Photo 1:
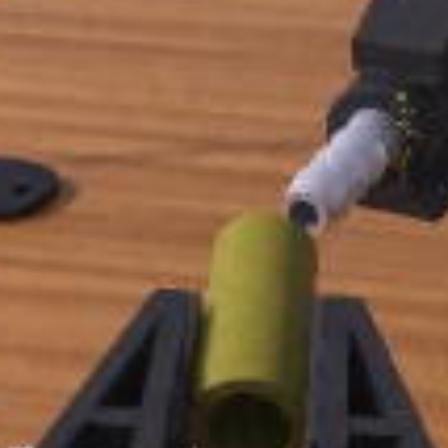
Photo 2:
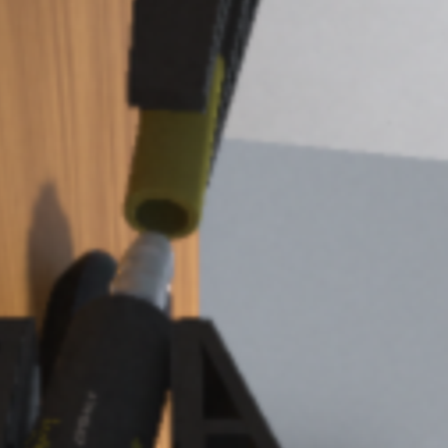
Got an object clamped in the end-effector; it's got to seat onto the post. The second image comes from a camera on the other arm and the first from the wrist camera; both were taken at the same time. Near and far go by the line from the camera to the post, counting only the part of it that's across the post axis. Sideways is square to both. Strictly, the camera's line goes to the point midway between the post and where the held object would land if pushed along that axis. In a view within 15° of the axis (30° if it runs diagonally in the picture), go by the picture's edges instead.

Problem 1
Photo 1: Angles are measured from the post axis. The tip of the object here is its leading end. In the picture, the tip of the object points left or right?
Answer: left

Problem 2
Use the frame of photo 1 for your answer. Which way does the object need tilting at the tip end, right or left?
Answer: Right

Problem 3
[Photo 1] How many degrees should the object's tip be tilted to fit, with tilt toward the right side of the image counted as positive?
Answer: 18°
